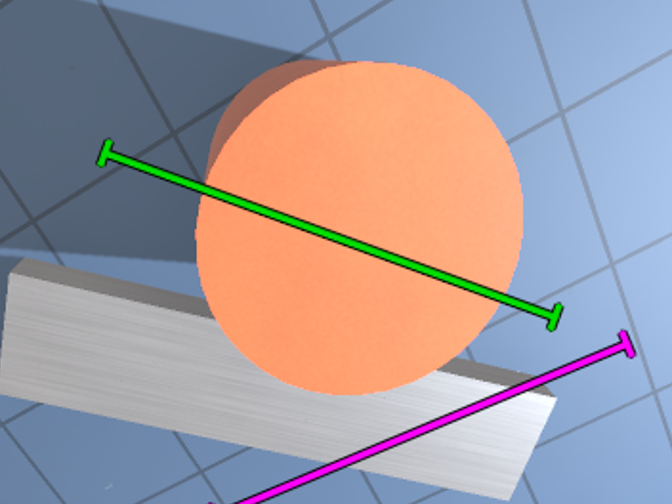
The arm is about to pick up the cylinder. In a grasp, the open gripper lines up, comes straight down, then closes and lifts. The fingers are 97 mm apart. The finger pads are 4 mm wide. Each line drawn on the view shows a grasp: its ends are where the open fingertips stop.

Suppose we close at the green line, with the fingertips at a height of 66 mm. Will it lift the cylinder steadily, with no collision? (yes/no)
yes
